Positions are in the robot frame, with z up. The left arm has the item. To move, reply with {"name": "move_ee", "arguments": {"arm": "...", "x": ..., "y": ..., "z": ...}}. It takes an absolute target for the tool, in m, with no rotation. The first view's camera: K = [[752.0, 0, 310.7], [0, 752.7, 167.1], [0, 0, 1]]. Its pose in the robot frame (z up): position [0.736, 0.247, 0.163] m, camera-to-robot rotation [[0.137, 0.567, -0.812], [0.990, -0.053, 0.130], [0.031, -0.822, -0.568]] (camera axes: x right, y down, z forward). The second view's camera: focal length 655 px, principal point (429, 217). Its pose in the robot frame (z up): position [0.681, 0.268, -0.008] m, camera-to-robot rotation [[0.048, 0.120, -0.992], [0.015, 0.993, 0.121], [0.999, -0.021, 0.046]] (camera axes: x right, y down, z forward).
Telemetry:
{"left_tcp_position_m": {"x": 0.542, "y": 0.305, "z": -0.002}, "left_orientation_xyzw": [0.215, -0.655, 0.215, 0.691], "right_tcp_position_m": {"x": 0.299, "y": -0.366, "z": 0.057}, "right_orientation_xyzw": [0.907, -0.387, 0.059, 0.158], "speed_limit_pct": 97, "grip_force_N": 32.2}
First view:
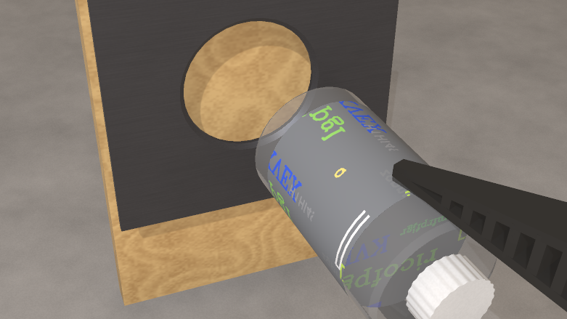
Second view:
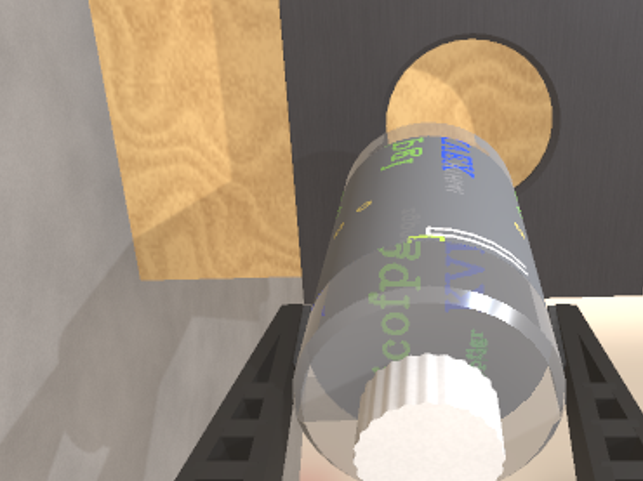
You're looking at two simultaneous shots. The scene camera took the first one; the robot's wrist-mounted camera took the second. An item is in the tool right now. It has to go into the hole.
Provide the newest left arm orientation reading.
[0.215, -0.655, 0.215, 0.691]

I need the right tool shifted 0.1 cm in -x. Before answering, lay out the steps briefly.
Now at {"x": 0.299, "y": -0.366, "z": 0.057}
Move by {"x": -0.001, "y": 0.000, "z": 0.000}
x: 0.299 - 0.001 = 0.298
y: -0.366 + 0.000 = -0.366
z: 0.057 + 0.000 = 0.057
Final answer: {"name": "move_ee", "arguments": {"arm": "right", "x": 0.298, "y": -0.366, "z": 0.057}}
